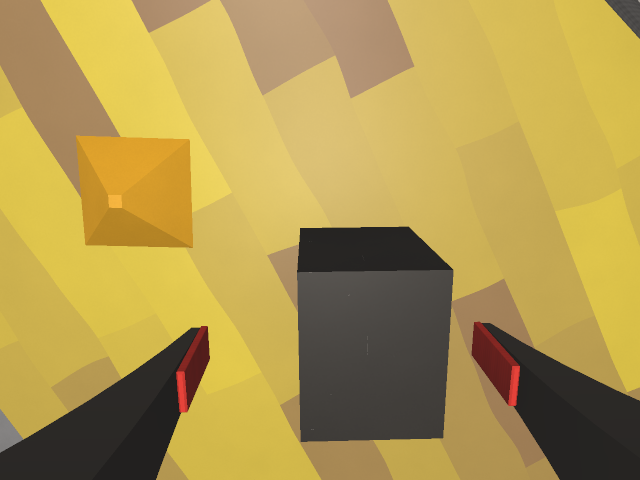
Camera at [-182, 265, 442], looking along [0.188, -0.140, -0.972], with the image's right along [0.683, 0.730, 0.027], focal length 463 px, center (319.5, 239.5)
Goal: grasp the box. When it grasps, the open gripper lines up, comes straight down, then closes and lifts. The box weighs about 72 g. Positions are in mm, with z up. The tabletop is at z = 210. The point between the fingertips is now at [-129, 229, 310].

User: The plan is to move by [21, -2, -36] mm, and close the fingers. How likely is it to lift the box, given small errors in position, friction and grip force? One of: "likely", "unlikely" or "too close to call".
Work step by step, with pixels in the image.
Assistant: Open fingertips: [263, 341] and [470, 338]
Their height above the table: 64 mm
Way in: clear.
The fingers overlap it by 12 mm from their tips.
Width at the pads: 55 mm
Once gripped, the pads press on it head-on.
Weight: about 72 g
Center of mass: [362, 319], 3 mm horizontally from the middle of where it's gripped
The pads can hold that.
Answer: likely

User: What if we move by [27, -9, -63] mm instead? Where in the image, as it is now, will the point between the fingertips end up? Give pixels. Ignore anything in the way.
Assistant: [356, 330]

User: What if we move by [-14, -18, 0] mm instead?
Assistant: [267, 347]
